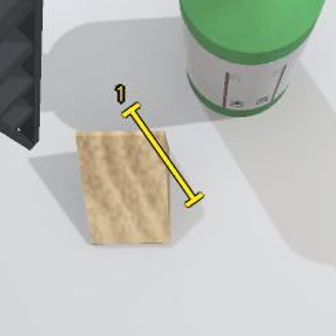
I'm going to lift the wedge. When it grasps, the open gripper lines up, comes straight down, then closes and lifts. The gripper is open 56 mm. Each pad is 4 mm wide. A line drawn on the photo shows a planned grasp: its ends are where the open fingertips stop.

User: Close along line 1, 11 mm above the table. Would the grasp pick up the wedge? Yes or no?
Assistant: No
